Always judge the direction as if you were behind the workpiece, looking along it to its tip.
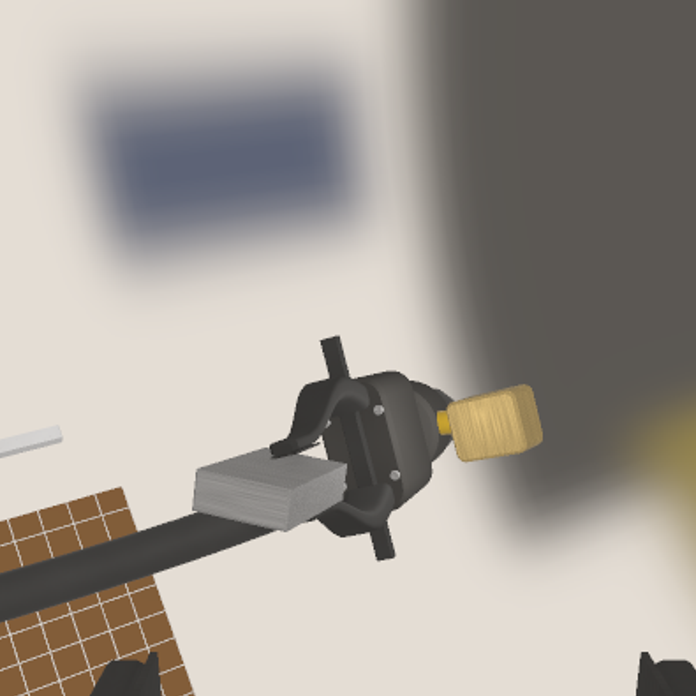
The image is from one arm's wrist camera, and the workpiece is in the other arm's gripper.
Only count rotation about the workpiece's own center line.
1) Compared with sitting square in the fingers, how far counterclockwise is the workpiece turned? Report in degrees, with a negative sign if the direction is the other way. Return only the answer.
23.1
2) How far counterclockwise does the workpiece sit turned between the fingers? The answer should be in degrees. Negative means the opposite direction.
23.1
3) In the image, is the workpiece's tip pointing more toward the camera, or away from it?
Toward
